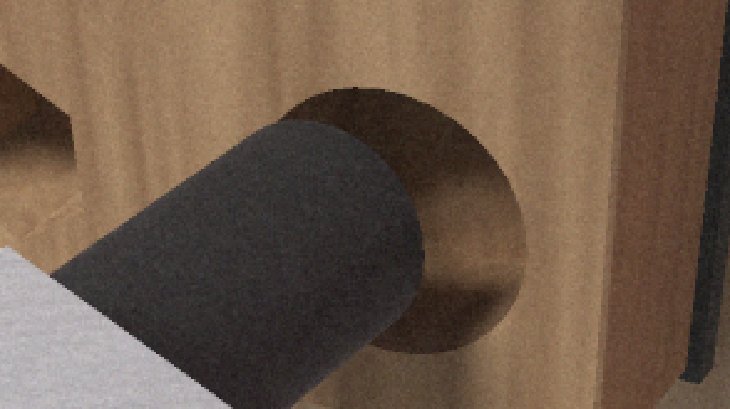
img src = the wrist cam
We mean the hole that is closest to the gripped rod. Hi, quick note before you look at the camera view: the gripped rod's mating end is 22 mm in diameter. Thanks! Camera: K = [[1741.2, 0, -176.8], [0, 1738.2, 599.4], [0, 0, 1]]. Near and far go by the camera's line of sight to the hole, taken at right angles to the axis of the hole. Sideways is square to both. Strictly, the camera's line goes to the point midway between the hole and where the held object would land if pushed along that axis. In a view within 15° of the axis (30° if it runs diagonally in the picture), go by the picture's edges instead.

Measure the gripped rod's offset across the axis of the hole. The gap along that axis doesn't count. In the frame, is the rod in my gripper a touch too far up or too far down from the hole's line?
up
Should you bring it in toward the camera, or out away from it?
In toward the camera
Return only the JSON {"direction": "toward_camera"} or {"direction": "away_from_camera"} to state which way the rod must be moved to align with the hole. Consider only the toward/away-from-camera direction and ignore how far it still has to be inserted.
{"direction": "toward_camera"}
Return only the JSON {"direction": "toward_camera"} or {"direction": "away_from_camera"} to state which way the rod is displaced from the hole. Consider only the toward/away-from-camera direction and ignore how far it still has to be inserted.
{"direction": "away_from_camera"}
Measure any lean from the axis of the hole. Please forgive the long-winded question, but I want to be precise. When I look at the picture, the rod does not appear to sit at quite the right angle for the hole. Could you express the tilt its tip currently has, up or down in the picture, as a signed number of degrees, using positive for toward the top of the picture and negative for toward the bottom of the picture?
-5°
